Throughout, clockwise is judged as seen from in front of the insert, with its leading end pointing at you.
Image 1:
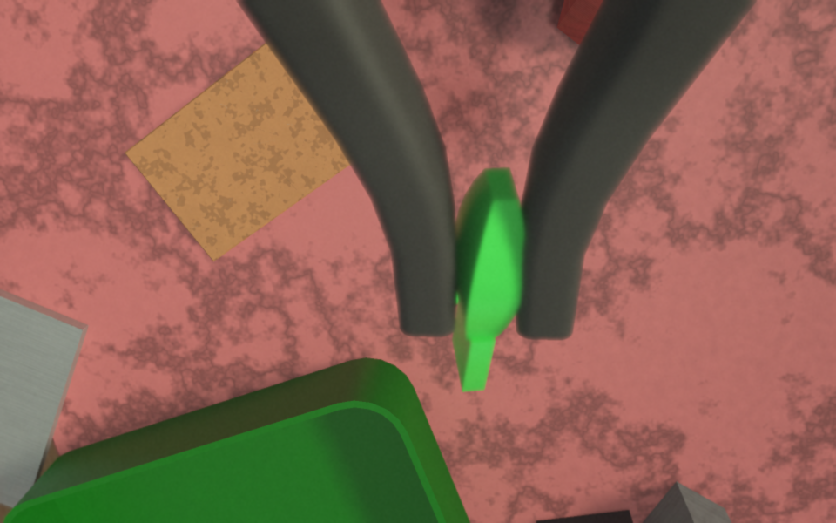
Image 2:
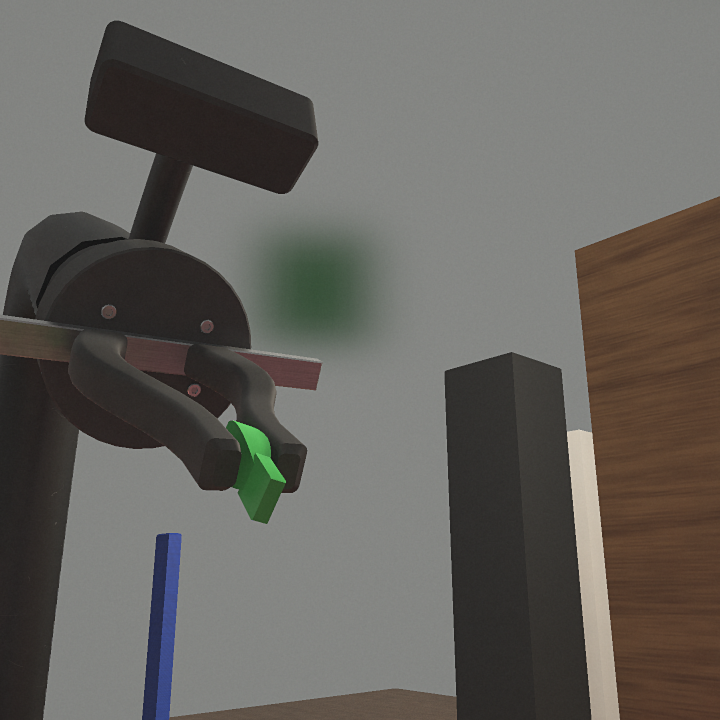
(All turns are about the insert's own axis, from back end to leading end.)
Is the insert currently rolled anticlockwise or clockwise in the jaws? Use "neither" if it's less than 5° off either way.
Clockwise

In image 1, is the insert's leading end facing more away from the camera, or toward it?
Away

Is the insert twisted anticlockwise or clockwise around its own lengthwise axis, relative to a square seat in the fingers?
Clockwise

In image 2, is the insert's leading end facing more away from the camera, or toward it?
Toward
